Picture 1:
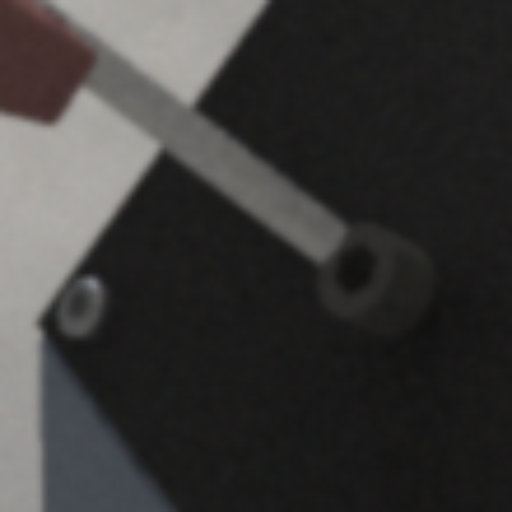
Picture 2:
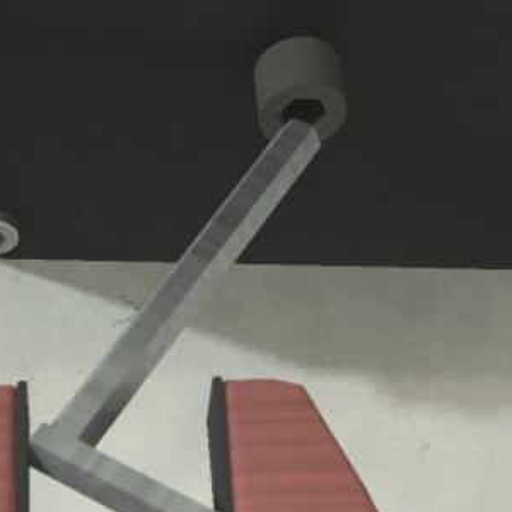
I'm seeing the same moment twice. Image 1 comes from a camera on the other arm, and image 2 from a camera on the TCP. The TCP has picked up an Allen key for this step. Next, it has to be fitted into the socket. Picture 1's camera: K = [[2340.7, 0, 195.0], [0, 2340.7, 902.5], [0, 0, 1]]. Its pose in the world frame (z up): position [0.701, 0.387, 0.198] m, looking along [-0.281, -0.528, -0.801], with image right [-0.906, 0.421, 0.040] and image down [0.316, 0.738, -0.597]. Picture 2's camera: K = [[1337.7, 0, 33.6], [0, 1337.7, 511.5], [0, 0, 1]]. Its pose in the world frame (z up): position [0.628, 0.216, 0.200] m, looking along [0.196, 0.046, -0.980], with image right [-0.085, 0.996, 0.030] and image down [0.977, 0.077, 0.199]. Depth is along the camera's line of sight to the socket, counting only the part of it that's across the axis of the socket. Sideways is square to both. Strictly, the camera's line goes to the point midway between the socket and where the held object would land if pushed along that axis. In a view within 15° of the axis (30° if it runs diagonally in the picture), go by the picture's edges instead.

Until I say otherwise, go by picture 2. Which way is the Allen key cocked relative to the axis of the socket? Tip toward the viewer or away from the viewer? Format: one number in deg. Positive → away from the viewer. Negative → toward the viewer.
+11

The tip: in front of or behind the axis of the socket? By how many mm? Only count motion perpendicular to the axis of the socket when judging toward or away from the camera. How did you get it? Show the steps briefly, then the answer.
Picture 2: tip at [302, 135], socket at [302, 115]
Picture 1: tip at [334, 246], socket at [355, 269]
Let g be the gap along the axis, d the offset away from picture 2's camera, and s the offset to the right in picture 2
s ≈ -0.3 mm
In picture 2 it looks 1.8 mm out along the axis: 0.72 g + 0.7 d = 1.8
In picture 1 it looks -0.9 mm across the axis (down is positive): 1.0 d - 0.04 s = -0.9
Solving: g = 3.4 mm, d = -0.9 mm
So: 0.9 mm in front

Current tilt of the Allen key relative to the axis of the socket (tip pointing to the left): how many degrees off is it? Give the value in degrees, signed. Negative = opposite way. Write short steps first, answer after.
Tip at [302, 135]
30 mm back along its center line: [139, 349]
If it were straight, that would be at [337, 401]
The difference has a component of 188.2 px to the left
At about 12.02 px/mm, that's 188.2 / 12.02 = 15.7 mm
Its back end leans asin(15.7 / 30) = 32° that way, so its tip points to the right
So: -32

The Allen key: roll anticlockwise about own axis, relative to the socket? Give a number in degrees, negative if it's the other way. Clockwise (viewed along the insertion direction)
+4
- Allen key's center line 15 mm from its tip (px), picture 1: [196, 141]
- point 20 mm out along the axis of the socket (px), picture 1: [209, 191]
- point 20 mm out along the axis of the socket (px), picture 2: [324, 280]
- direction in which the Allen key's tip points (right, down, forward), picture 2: [0.55, -0.72, 0.42]
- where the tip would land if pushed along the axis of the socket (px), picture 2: [298, 109]
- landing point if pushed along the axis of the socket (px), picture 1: [357, 258]

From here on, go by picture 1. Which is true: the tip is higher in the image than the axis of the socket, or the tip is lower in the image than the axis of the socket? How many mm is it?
0.9 mm higher

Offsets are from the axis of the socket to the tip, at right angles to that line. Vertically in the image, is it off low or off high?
High
